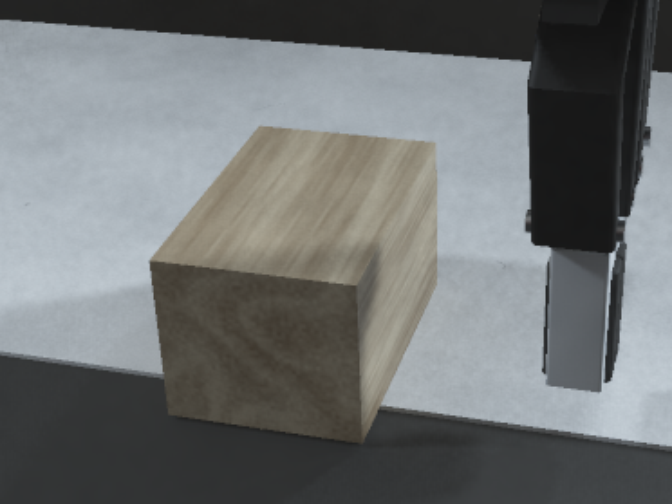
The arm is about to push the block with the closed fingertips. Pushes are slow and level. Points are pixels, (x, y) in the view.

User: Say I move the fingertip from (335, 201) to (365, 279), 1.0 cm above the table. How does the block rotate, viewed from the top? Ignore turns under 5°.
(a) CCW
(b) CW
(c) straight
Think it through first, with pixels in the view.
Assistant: In the view, it goes mostly down.
The center of mass is at (307, 273). Projected to the push's height, it's at (309, 311).
The push's line passes right of the center of mass.
Pushing down, right of the center of mass, turns it clockwise.
Answer: b
